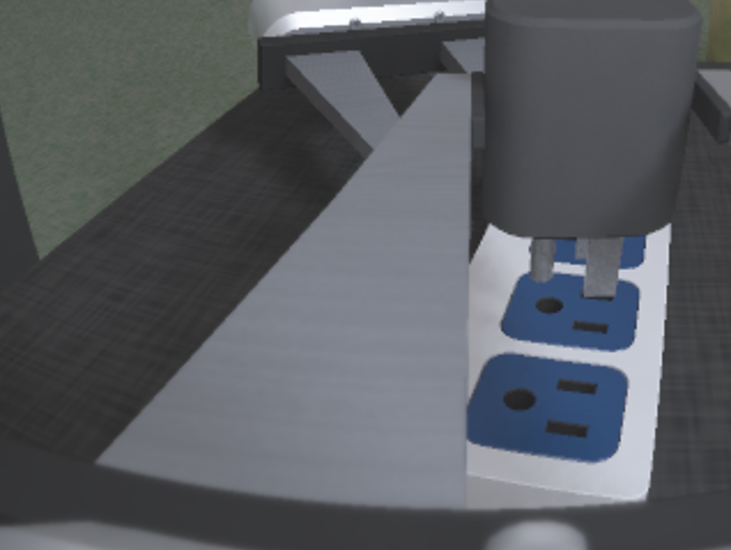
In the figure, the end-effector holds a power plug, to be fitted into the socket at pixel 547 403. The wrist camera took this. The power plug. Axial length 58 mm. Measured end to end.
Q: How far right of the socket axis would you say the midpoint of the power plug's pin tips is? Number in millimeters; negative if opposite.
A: +2.4
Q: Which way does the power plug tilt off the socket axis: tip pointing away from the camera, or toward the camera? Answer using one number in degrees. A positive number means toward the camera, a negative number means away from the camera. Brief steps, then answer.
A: If it were straight, the power plug would be seen about 54° from end-on
It's seen about 52° from end-on
Its top leans 54 - 52 = 2° toward the camera, so its tip points away from the camera
So: -2
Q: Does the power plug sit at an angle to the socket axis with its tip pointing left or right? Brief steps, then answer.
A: Tip at (569, 276)
50 mm back along its center line: (590, 47)
If it were straight, that would be at (583, 44)
The difference has a component of 7.5 px right
At about 5.66 px/mm, that's 7.5 / 5.66 = 1.3 mm
Its top leans asin(1.3 / 50) = 1° that way, so its tip points left
So: left
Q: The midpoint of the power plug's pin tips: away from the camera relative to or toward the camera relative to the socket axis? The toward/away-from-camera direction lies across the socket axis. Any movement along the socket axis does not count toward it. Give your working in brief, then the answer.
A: Tip at (569, 276), socket at (547, 403)
Gap along the axis ≈ 23.9 mm
Pushed straight in, it lands at (562, 359)
Its miss has a component of 44.5 px away from the camera
Scale that way ≈ 3.16 px/mm
Offset = 44.5 / 3.16 = 14.1 mm
So: away
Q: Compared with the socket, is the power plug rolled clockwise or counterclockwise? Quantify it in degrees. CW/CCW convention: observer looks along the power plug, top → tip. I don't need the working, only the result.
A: counterclockwise, 15°
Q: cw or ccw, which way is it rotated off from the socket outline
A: ccw
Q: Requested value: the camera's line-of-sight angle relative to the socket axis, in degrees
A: 43°
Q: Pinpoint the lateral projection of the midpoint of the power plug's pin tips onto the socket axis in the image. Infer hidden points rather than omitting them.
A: (554, 319)
